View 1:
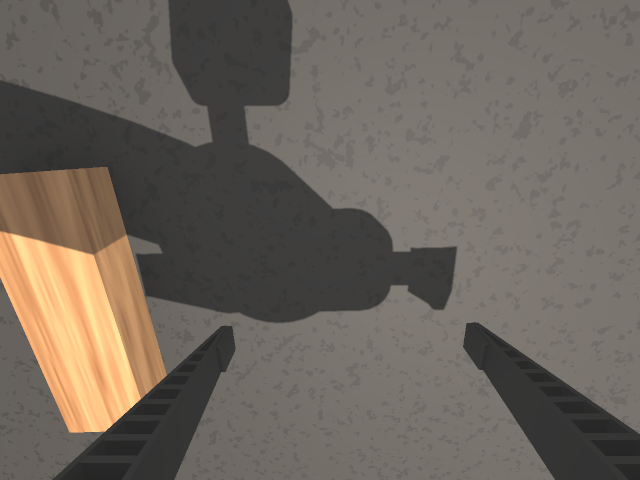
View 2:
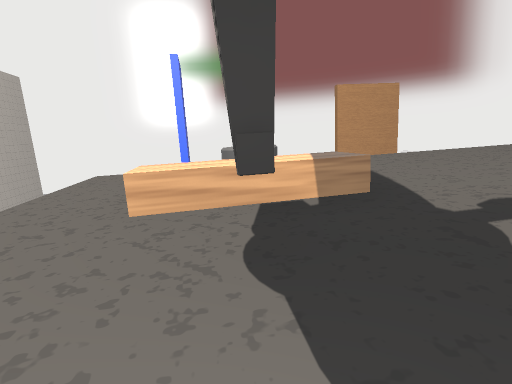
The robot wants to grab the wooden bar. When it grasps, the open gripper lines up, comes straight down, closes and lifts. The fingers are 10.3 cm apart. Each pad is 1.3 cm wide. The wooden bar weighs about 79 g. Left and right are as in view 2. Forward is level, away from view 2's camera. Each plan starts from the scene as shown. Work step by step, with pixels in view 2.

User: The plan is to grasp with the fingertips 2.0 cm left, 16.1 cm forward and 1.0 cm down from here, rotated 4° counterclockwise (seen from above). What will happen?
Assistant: Open fingertips: (231, 162) and (257, 177)
Their height above the table: 1.4 cm
Way in: a finger hits the wooden bar at (268, 162).
Answer: A finger hits the wooden bar on the way in.

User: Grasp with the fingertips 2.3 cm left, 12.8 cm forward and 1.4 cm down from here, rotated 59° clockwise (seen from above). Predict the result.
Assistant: Open fingertips: (151, 197) and (291, 171)
Their height above the table: 0.9 cm
Way in: a finger hits the wooden bar at (147, 173).
Answer: A finger hits the wooden bar on the way in.

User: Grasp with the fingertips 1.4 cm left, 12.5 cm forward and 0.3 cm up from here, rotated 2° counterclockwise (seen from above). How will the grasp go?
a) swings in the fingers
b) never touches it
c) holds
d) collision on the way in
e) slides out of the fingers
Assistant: Open fingertips: (235, 150) and (268, 159)
Their height above the table: 2.6 cm
Way in: clear.
Between the pads: nothing. They close 0.4 cm short of it.
Answer: b

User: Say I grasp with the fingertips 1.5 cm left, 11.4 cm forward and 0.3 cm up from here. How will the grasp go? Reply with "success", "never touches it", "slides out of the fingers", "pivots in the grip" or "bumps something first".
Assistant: Open fingertips: (235, 150) and (261, 161)
Their height above the table: 2.7 cm
Way in: clear.
Between the pads: nothing. They close 0.5 cm short of it.
Answer: never touches it
